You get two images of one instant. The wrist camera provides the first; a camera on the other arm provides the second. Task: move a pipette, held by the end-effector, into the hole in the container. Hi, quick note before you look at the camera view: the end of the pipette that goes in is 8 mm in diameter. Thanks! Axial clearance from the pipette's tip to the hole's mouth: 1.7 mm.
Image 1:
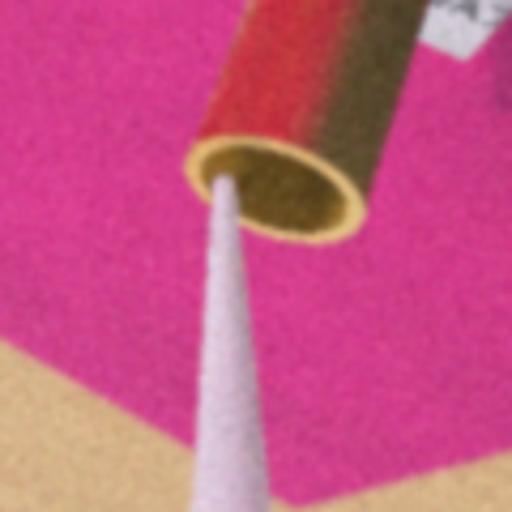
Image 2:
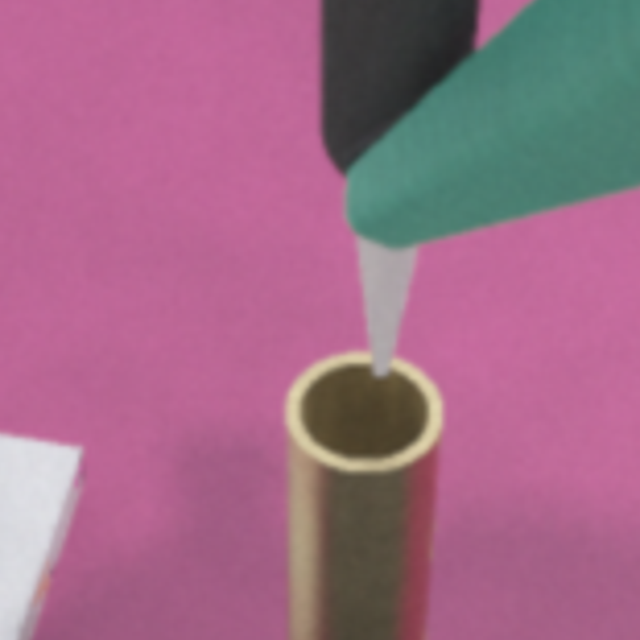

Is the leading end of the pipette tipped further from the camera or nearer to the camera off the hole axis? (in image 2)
Further

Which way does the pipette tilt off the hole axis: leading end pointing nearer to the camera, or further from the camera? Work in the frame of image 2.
Further

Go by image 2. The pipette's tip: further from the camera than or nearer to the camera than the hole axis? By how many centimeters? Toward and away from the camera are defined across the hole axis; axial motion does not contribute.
Further, 0.4 cm

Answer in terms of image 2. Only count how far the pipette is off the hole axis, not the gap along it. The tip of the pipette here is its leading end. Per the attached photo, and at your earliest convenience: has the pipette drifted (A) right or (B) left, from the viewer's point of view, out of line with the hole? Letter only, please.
A
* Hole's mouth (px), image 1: [273, 190]
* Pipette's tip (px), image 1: [224, 182]
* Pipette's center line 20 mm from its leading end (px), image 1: [229, 412]
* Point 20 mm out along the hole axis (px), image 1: [199, 401]
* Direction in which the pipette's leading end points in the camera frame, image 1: [0.07, -0.84, 0.54]
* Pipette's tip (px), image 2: [381, 368]
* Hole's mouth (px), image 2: [364, 411]
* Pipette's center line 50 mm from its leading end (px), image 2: [396, 81]
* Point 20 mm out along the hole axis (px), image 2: [369, 254]
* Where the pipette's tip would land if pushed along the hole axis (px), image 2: [380, 381]
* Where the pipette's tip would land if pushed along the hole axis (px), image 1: [230, 165]
